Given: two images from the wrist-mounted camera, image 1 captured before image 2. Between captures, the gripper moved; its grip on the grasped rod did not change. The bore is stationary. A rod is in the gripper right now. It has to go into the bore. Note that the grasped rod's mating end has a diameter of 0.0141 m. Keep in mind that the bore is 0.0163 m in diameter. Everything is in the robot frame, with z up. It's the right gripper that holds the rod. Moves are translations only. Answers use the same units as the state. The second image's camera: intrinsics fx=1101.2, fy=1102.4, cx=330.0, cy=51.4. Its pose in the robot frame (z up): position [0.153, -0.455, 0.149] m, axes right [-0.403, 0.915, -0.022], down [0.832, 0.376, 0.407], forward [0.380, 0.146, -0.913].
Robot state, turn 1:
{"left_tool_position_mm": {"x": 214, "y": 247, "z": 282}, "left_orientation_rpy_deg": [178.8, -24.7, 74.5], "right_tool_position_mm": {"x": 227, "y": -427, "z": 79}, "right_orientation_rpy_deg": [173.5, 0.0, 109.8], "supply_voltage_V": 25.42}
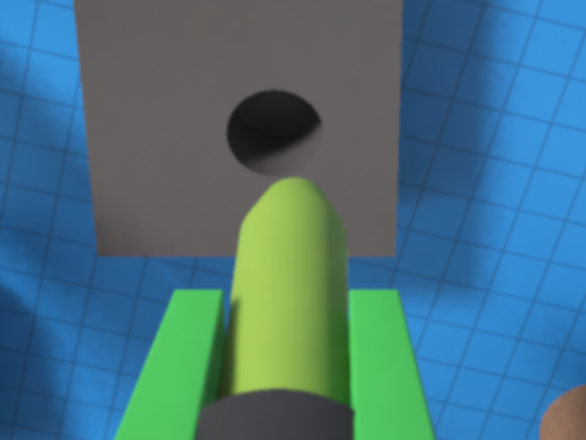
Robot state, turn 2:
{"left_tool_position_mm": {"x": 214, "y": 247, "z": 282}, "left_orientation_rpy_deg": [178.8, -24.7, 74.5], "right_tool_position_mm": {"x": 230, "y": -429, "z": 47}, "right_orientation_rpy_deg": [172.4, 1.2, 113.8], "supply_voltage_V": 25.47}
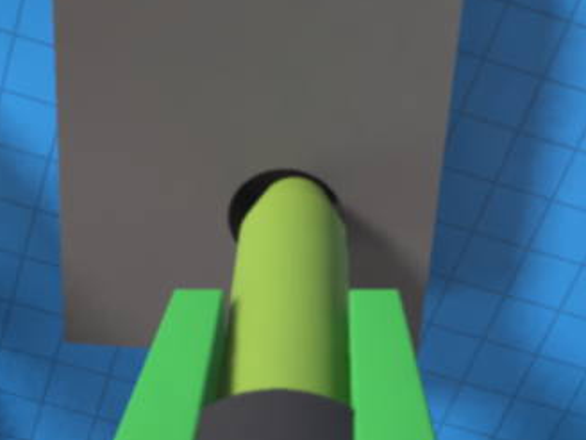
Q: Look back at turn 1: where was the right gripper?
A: {"x": 227, "y": -427, "z": 79}
